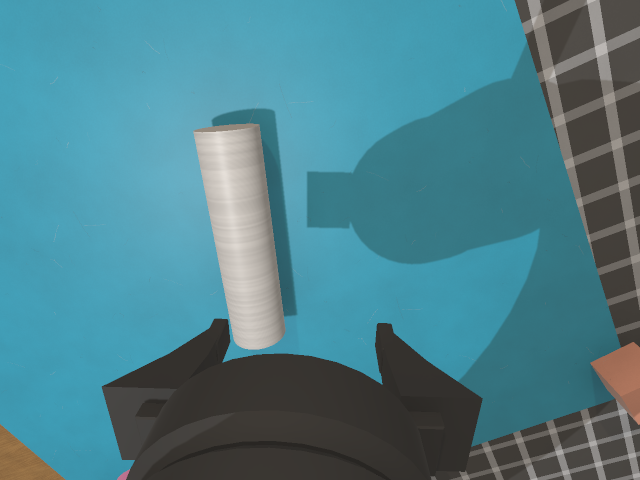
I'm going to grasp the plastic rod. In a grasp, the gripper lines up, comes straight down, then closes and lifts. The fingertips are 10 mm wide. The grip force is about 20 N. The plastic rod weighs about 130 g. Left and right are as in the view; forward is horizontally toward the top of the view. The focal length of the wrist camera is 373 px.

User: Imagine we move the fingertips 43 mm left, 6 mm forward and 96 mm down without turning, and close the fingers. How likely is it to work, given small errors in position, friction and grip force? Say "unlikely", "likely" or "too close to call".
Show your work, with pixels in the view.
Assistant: Open fingertips: (200, 233) and (295, 236)
Their height above the table: 7 mm
Way in: clear.
The fingers overlap it by 30 mm from their tips.
Width at the pads: 37 mm
Once gripped, the pads press on it about 5° from head-on.
Weight: about 130 g
Center of mass: (245, 241), 0 mm horizontally from the middle of where it's gripped
The pads can hold that.
Answer: likely

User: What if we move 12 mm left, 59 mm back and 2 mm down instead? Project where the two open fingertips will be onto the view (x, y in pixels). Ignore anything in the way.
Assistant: (218, 425) and (344, 429)

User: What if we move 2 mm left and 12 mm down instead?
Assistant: (231, 314) and (368, 317)

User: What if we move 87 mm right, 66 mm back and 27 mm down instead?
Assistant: (406, 400) and (519, 404)

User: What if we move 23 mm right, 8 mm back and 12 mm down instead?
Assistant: (287, 330) and (422, 333)

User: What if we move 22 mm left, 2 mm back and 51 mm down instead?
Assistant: (214, 278) and (326, 280)

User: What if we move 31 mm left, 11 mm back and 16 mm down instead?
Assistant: (175, 327) and (305, 331)

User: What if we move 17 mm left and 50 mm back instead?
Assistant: (203, 414) and (333, 419)
